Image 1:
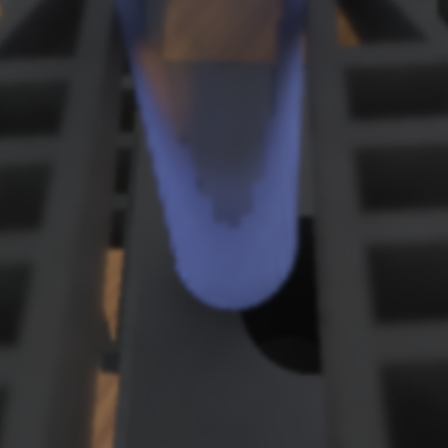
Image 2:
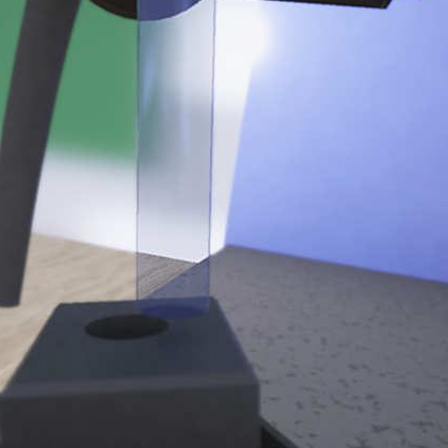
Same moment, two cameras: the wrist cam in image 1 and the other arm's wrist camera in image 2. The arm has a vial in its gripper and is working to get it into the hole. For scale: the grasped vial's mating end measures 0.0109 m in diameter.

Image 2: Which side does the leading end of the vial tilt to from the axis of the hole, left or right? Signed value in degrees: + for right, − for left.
-2.7
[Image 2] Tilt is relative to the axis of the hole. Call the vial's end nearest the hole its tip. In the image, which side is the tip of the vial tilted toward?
Left
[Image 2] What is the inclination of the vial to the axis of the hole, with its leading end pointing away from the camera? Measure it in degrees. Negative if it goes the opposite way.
-3.7
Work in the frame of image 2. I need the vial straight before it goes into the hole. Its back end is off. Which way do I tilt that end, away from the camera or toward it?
Toward the camera.
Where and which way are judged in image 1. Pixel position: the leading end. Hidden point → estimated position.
(234, 242)
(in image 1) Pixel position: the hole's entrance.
(311, 292)
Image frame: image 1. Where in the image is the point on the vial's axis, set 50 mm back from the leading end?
(215, 21)
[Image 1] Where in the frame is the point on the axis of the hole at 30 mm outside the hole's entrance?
(338, 164)
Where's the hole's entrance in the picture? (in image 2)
(126, 326)
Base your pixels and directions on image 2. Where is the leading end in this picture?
(172, 311)
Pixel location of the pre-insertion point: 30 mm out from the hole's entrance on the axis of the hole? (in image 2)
(117, 125)
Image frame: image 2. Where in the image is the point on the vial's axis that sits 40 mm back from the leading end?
(176, 28)
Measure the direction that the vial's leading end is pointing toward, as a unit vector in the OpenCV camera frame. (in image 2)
[-0.02, 0.99, 0.13]
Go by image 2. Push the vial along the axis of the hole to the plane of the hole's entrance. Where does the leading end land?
(173, 330)
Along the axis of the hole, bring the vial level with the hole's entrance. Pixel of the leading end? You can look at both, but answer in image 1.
(233, 253)
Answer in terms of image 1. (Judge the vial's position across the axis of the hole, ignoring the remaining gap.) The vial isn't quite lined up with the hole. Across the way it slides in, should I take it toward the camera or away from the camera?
toward
